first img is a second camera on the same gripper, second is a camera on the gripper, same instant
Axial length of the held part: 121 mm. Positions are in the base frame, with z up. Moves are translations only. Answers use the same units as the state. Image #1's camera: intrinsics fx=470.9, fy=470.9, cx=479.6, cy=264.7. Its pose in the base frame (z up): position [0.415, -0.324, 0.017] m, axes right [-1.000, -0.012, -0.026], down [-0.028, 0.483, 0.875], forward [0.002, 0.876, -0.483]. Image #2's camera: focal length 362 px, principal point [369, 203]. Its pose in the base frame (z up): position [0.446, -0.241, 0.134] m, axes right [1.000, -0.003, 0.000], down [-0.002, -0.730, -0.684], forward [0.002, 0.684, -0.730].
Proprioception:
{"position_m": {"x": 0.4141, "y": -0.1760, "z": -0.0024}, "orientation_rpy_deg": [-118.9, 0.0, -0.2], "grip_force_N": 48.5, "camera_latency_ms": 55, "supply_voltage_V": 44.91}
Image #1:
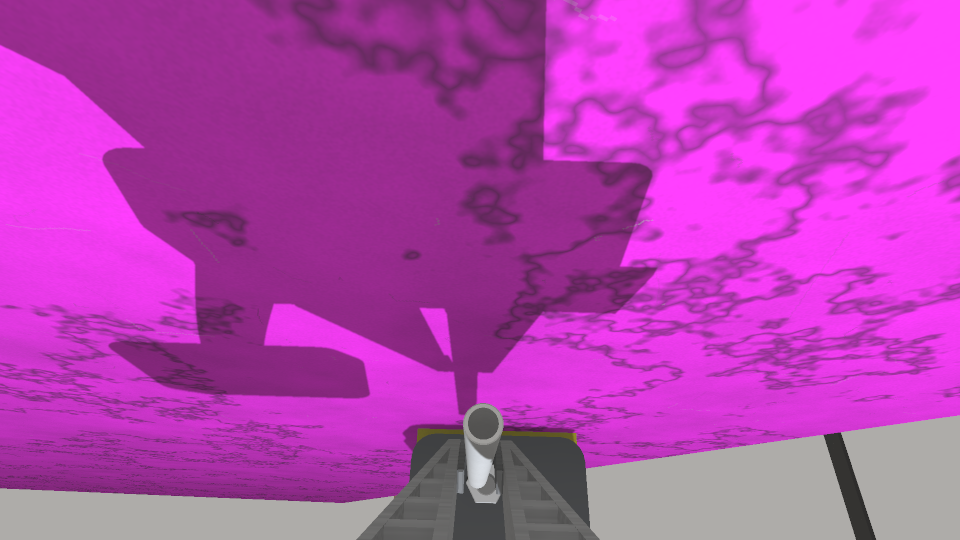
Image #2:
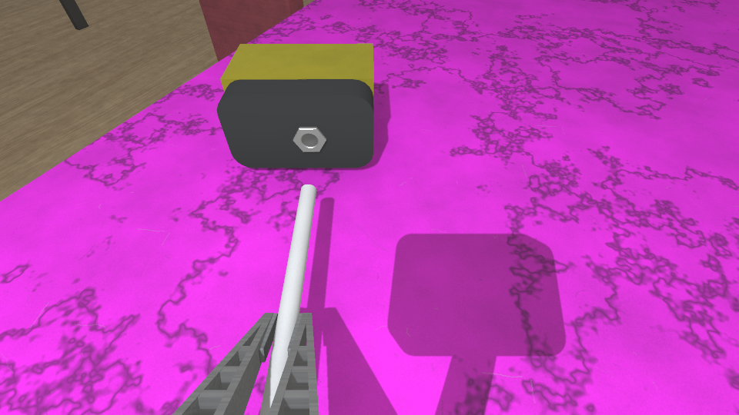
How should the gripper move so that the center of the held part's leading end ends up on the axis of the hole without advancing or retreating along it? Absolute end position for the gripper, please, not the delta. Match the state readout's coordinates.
{"x": 0.4095, "y": -0.1760, "z": -0.0035}
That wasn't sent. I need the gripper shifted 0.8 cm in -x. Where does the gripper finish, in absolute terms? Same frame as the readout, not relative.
{"x": 0.4061, "y": -0.1760, "z": -0.0024}
